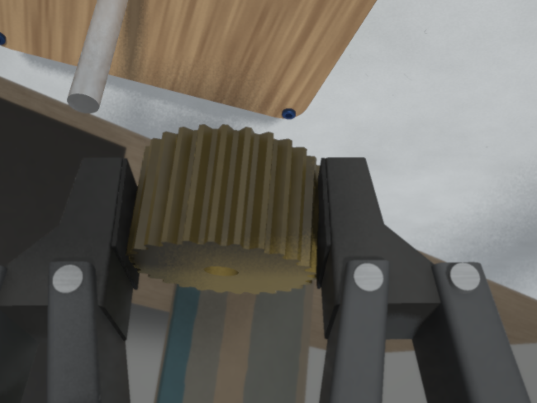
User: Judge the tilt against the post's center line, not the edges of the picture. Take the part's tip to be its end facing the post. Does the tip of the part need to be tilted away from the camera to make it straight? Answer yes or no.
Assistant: yes
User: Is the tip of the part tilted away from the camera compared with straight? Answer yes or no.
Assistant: no
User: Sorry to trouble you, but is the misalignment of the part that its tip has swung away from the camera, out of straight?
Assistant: No
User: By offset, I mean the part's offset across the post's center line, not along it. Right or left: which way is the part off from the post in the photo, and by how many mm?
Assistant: Right, 31 mm
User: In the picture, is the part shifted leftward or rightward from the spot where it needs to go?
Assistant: It's shifted rightward.
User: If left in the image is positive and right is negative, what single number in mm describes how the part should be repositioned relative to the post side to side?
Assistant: +31 mm
